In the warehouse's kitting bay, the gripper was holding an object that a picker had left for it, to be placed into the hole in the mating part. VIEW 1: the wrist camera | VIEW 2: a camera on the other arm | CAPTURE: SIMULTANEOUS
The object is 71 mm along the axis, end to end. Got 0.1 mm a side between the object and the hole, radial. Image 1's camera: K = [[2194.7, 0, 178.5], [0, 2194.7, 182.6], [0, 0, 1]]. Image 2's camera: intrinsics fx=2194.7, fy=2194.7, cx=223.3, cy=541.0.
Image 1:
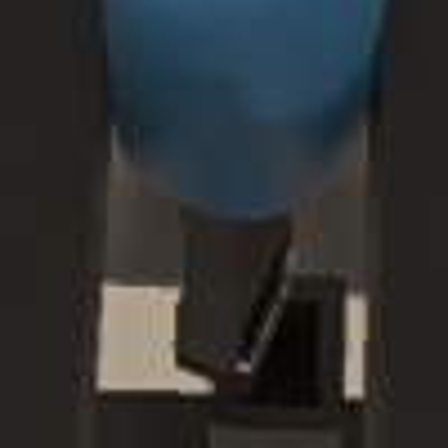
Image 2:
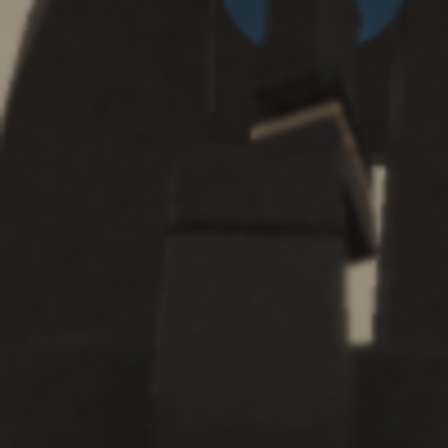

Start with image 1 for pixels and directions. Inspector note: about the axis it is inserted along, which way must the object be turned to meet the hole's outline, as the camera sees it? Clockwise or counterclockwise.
counterclockwise
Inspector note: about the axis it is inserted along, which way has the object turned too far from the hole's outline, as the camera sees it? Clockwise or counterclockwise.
clockwise
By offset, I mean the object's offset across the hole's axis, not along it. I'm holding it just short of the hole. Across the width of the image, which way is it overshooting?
To the left.
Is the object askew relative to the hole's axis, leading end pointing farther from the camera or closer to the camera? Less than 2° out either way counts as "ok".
closer
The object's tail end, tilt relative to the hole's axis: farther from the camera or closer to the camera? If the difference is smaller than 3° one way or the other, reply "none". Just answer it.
farther
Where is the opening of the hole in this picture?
(280, 351)
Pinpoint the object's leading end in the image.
(232, 337)
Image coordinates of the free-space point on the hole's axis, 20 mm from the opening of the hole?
(289, 240)
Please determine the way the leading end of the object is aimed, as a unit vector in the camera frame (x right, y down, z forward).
[0.01, 0.44, 0.90]
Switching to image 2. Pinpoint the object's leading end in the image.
(315, 222)
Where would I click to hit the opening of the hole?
(256, 243)
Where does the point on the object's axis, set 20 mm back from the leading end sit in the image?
(311, 44)
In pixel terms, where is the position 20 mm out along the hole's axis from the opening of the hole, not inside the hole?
(260, 83)
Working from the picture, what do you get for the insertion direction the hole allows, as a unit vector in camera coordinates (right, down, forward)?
[-0.02, 0.58, -0.81]
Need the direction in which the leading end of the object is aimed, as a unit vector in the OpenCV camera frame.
[-0.02, 0.64, -0.77]
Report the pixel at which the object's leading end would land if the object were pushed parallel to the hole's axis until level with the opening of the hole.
(315, 244)
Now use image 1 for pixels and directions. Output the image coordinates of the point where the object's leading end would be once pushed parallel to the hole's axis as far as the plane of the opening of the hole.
(232, 349)
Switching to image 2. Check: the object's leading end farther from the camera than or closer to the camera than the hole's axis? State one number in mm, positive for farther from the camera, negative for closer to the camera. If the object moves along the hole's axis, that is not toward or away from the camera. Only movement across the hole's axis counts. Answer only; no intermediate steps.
0
